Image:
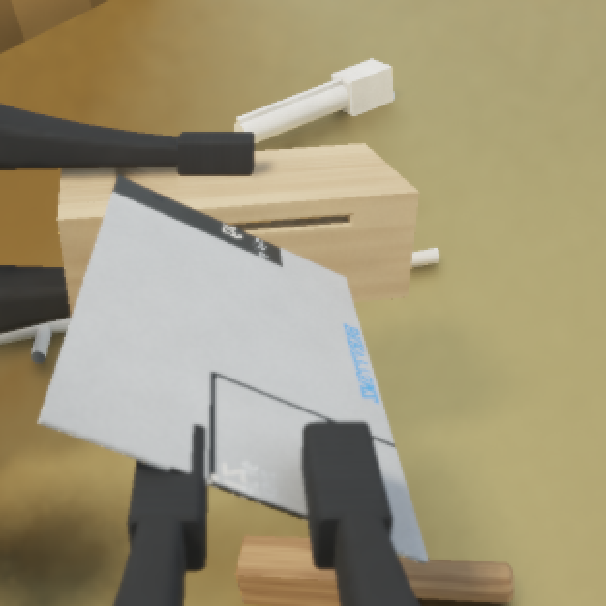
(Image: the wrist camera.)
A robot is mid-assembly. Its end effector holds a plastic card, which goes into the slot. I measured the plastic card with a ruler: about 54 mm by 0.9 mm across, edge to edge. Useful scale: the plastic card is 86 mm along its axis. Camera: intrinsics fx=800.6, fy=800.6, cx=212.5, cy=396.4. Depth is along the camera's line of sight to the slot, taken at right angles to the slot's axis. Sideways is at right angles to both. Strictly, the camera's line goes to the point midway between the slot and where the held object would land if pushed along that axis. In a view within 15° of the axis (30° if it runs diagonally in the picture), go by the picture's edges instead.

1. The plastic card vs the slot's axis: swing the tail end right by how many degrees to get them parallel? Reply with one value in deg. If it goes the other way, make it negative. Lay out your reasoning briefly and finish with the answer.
Tip at x=235, y=229
50 mm back along its center line: x=239, y=349
If it were straight, that would be at x=284, y=338
The difference has a component of 45.9 px left
At about 6.2 px/mm, that's 45.9 / 6.2 = 7.4 mm
Its tail end leans asin(7.4 / 50) = 9° that way, so its tip points right
Answer: 9

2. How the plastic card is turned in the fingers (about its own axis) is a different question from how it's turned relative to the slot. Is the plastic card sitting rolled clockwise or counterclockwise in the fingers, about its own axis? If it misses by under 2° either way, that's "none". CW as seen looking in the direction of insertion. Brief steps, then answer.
Across its tip, its midline runs from x=123, y=178 to x=339, y=276
Square in the fingers, that would run from x=115, y=232 to x=355, y=226
So it's rolled about 27° clockwise
Answer: Clockwise

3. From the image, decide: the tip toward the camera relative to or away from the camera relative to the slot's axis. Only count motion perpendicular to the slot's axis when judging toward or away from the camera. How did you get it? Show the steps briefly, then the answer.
Tip at x=235, y=229, slot at x=233, y=228
Gap along the axis ≈ 11.1 mm
Pushed straight in, it lands at x=227, y=211
Its miss has a component of 18.2 px toward the camera
Scale that way ≈ 4.17 px/mm
Offset = 18.2 / 4.17 = 4.4 mm
Answer: Toward

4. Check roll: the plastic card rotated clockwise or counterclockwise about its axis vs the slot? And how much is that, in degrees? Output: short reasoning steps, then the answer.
Across its tip, its midline runs from x=123, y=178 to x=339, y=276
Matched to the slot, that would run from x=115, y=232 to x=355, y=226
So it's rolled about 27° clockwise
Answer: Clockwise, 27°

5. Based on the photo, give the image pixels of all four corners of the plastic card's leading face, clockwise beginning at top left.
x=124, y=176, x=340, y=274, x=338, y=277, x=122, y=180

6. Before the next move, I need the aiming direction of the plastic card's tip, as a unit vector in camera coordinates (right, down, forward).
[0.01, -0.56, 0.83]
